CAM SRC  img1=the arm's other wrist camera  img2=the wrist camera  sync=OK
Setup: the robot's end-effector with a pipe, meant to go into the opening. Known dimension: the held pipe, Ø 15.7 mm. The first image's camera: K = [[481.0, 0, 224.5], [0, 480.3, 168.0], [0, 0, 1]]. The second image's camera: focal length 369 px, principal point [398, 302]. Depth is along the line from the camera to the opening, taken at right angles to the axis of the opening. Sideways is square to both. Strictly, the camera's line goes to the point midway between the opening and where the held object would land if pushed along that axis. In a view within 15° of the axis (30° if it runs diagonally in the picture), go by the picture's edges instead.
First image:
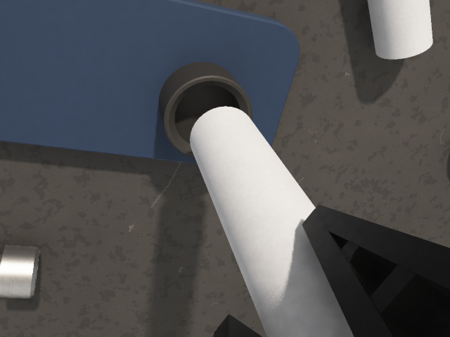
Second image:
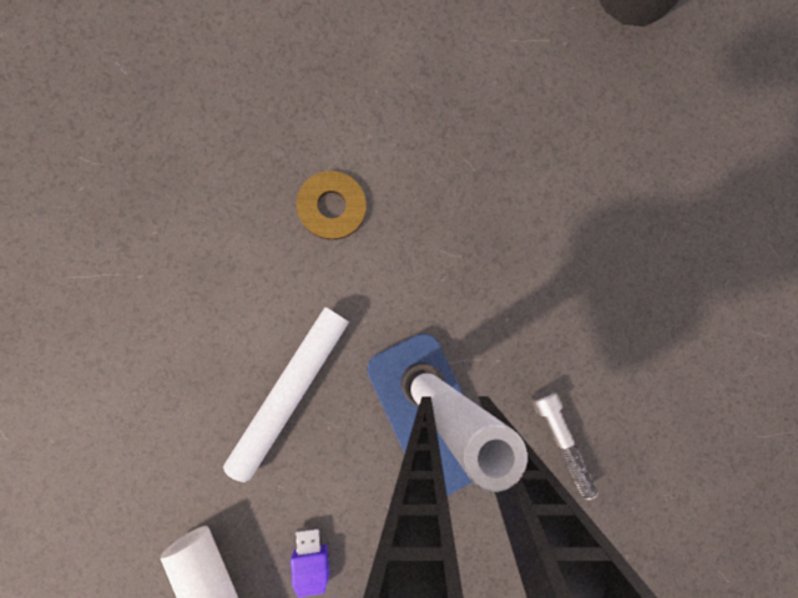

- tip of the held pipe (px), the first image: [222, 137]
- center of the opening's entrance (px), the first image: [209, 119]
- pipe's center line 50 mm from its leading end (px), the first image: [301, 279]
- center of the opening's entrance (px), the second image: [424, 385]
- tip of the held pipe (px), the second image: [426, 389]
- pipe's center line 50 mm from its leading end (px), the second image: [449, 411]
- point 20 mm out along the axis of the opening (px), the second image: [431, 392]
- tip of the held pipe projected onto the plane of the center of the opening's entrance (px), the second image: [423, 385]
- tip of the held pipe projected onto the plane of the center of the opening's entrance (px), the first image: [212, 118]
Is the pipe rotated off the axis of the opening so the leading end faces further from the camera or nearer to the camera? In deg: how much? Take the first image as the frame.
0°
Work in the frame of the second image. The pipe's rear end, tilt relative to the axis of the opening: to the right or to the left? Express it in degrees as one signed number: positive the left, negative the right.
0
